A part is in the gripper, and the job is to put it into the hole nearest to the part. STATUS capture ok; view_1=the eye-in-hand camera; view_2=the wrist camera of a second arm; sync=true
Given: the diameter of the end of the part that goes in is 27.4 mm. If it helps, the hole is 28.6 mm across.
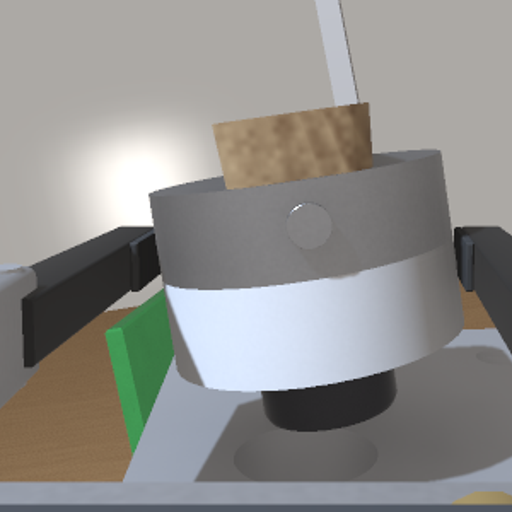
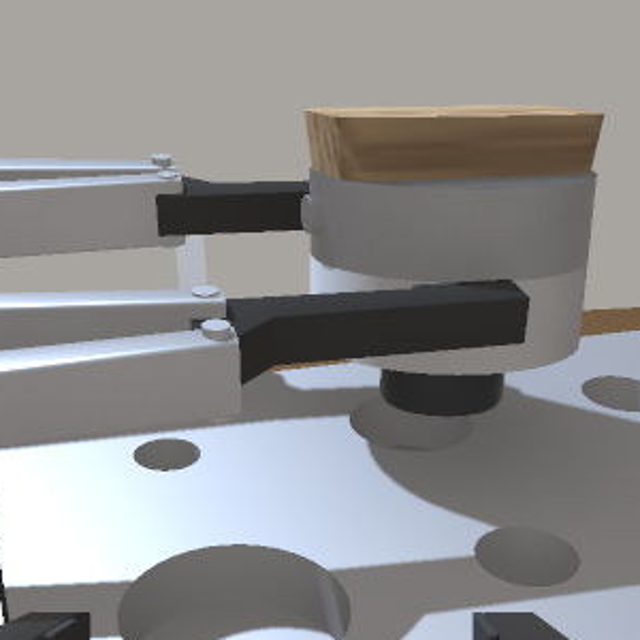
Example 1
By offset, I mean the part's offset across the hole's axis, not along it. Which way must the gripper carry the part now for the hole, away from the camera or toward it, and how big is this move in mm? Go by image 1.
Toward the camera, 4.7 mm.
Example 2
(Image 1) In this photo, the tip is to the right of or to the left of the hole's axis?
Right
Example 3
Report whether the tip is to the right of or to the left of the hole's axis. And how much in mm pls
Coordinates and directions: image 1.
Right, 5.2 mm
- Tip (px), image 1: (331, 404)
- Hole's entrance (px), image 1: (306, 454)
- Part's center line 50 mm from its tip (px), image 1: (295, 162)
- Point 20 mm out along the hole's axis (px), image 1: (305, 355)
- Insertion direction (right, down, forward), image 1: [0.00, 1.00, 0.07]
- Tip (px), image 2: (441, 397)
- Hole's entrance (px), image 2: (411, 421)
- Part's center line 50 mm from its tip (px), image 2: (452, 161)
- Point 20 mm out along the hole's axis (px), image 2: (417, 340)
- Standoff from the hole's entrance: 8.2 mm
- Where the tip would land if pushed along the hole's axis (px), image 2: (437, 429)
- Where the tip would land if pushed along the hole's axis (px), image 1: (332, 443)
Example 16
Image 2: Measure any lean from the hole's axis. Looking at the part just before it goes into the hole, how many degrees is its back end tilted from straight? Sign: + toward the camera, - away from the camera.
-8°
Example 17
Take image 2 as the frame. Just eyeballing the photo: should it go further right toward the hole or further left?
It should go further left.
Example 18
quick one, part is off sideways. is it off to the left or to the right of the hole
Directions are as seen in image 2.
to the right
